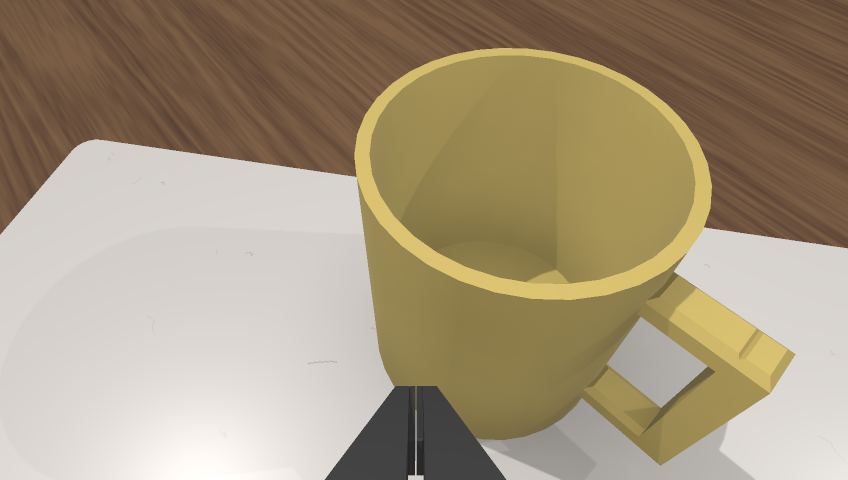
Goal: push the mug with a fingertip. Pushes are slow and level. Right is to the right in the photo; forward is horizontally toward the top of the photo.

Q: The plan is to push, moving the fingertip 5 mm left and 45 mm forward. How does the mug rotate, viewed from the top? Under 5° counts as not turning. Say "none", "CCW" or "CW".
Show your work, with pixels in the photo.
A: The push goes from [416, 401] to [400, 233].
In the photo, it goes mostly up.
The center of mass is at [514, 282]. Projected to the push's height, it's at [531, 225].
The push's line passes left of the center of mass.
Pushing up, left of the center of mass, turns it clockwise.
Answer: CW

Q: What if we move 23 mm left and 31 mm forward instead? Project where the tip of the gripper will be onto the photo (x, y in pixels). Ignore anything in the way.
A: [323, 277]

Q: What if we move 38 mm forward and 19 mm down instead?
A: [417, 293]
